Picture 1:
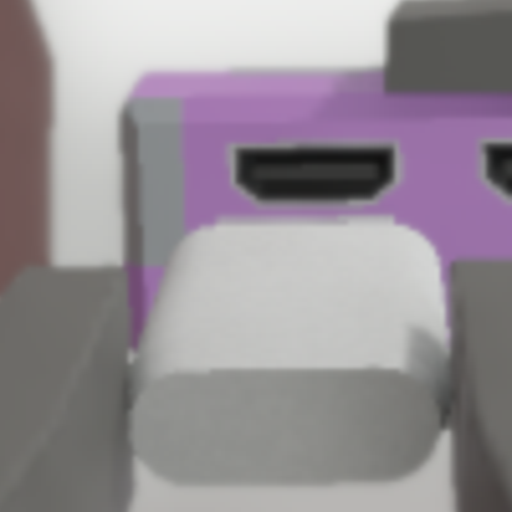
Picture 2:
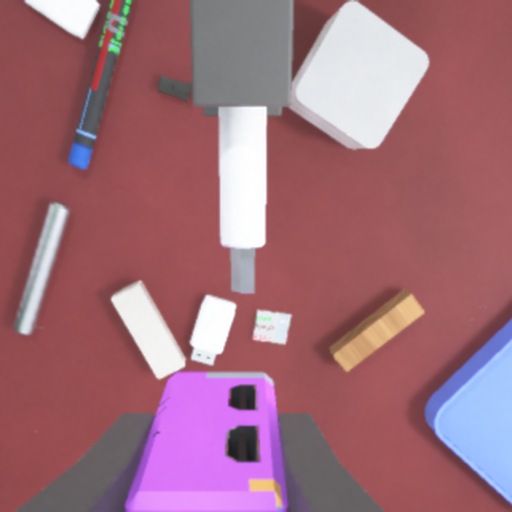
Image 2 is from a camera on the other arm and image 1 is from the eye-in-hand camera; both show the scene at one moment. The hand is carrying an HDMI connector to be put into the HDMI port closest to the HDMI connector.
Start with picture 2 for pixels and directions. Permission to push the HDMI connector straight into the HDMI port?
Yes. It's lined up and straight, so push it straight in.
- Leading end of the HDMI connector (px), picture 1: x=306, y=243
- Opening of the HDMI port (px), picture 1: x=315, y=174
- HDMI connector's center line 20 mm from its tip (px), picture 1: x=297, y=319
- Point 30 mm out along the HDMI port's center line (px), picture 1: x=304, y=265
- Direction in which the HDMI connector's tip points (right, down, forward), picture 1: [0.01, -0.20, 0.98]
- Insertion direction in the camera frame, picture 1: [0.01, -0.20, 0.98]
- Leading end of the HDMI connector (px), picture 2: x=242, y=286
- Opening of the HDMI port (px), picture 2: x=243, y=397
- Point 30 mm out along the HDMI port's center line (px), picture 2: x=242, y=254
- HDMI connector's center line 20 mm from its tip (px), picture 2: x=242, y=181
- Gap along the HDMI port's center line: 2.36 cm
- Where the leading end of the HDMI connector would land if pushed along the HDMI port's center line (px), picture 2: x=243, y=397
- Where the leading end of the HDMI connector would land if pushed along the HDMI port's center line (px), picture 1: x=315, y=174
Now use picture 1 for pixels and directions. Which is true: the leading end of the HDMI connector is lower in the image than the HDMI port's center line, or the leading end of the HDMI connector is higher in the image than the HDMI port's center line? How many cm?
0.00 cm
